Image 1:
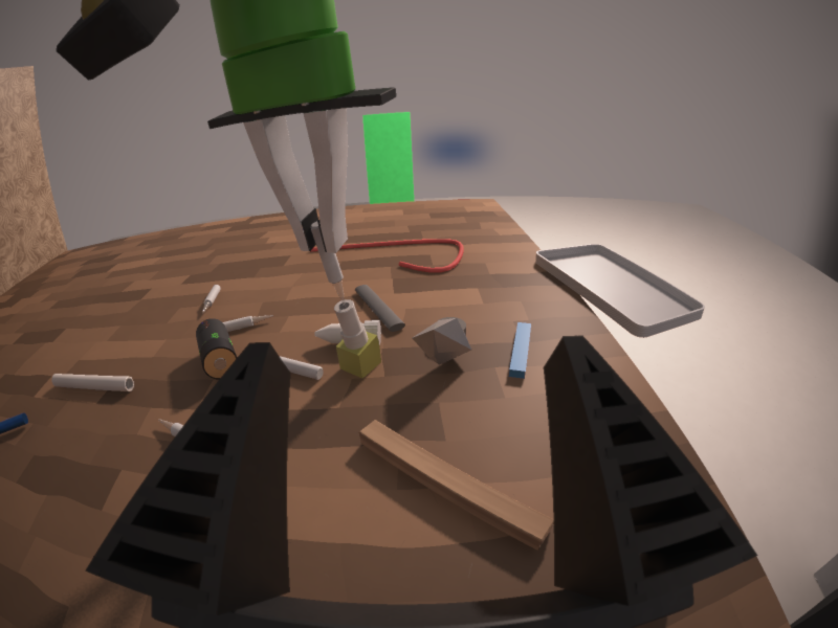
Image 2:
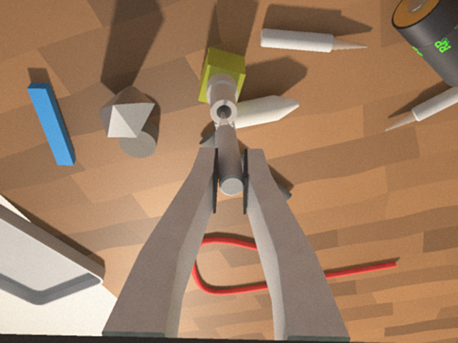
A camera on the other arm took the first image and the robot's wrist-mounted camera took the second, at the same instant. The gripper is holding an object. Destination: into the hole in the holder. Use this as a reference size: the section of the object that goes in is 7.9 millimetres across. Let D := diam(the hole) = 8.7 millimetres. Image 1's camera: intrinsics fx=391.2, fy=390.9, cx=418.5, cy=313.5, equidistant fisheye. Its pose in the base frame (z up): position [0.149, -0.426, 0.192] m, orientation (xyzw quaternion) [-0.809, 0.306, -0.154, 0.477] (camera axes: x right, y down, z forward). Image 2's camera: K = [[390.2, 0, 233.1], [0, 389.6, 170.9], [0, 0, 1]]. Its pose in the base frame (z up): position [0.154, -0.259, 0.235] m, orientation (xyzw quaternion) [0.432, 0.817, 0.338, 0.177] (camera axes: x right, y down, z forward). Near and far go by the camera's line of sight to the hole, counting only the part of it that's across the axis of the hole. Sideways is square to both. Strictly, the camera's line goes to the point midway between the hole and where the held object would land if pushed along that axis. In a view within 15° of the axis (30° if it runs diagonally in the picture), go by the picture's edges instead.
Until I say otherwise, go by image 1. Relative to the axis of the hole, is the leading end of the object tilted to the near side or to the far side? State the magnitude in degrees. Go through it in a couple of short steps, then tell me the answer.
If it were straight, the object would be seen about 55° from end-on
It's seen about 56° from end-on
Its tail end leans 56 - 55 = 1° to the far side, so its leading end points to the near side
Answer: Near side, 1°
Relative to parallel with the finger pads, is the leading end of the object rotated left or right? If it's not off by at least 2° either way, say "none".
Right
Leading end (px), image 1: x=344, y=305
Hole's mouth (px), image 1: x=343, y=305
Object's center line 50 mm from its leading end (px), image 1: x=325, y=248
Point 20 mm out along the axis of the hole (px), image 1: x=336, y=284
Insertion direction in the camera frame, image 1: [0.16, 0.75, 0.64]
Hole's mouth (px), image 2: x=224, y=112
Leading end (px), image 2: x=222, y=112
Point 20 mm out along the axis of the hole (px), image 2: x=225, y=128
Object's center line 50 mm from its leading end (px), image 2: x=228, y=161
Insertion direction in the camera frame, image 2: [-0.06, -0.55, 0.83]
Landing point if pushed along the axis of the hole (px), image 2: x=222, y=112
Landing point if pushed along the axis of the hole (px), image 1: x=344, y=305
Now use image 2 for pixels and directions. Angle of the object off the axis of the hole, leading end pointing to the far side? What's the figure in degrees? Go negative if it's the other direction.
-2
